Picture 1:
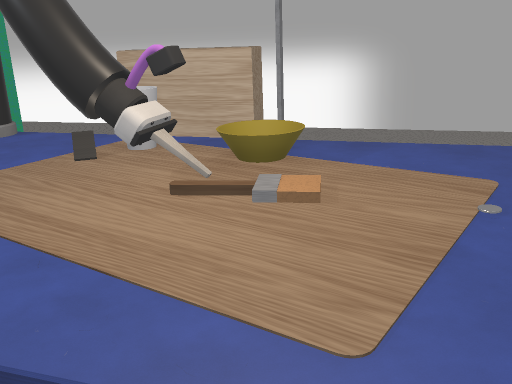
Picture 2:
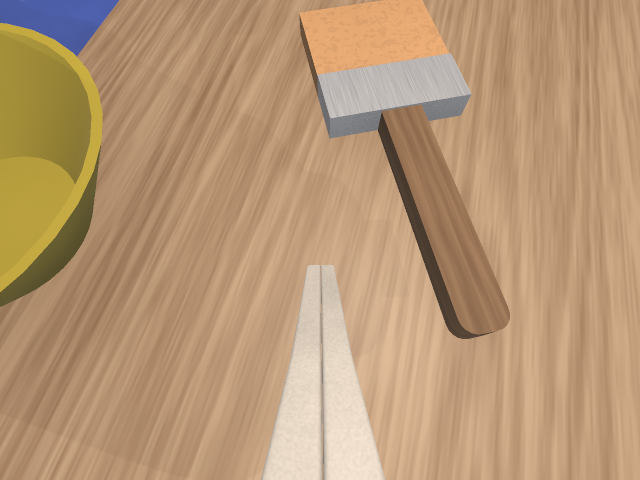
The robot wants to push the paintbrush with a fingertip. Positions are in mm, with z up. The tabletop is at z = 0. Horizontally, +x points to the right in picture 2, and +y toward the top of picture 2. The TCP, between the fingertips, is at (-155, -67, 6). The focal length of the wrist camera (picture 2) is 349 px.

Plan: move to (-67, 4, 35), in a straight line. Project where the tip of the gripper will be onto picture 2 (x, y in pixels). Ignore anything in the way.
(554, 63)

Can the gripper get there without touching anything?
Yes.
